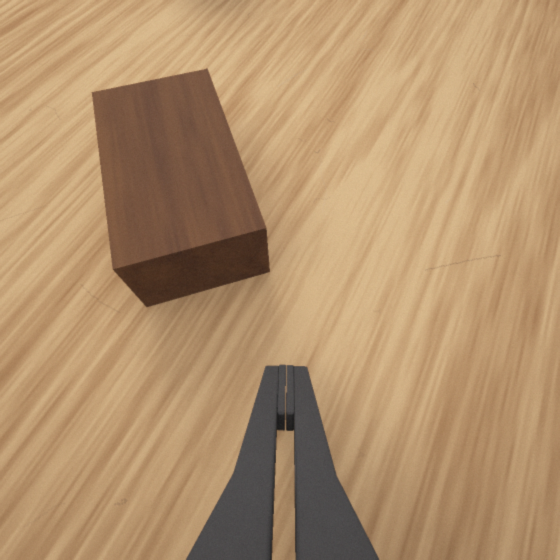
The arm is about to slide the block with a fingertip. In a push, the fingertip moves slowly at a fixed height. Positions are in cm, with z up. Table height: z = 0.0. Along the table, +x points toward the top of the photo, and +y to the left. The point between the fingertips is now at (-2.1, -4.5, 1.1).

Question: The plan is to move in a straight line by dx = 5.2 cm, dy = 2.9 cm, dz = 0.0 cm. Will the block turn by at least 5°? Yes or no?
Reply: No

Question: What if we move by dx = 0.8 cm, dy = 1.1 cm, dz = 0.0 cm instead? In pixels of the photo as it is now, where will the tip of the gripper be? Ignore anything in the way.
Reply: (255, 351)

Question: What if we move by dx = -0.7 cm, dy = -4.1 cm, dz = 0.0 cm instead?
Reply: (406, 391)

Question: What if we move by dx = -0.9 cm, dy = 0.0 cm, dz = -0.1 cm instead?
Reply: (286, 398)

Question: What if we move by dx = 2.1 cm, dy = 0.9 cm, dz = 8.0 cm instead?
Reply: (232, 150)
